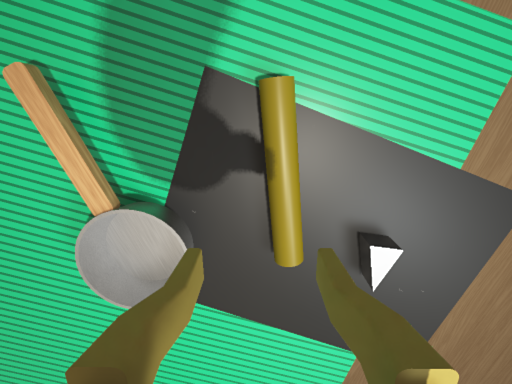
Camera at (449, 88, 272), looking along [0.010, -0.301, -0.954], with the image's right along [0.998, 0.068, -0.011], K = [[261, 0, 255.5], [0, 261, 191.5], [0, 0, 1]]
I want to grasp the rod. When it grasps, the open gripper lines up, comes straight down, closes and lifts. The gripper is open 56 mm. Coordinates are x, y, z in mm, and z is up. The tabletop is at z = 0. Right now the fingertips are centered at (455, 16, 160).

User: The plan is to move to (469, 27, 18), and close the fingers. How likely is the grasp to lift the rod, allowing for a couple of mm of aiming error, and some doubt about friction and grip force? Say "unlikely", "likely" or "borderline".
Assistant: borderline

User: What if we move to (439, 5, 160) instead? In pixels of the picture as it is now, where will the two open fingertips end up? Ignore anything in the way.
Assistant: (172, 280) and (283, 280)

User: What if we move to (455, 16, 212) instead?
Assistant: (168, 360) and (352, 361)

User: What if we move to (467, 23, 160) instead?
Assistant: (229, 253) and (344, 253)

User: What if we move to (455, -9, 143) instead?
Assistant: (208, 284) and (304, 284)

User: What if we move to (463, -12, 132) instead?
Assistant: (225, 277) and (313, 277)

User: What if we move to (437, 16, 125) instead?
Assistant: (185, 230) and (275, 230)

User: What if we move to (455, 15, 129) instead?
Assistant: (213, 236) and (305, 236)

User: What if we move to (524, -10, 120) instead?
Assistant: (318, 270) and (402, 270)
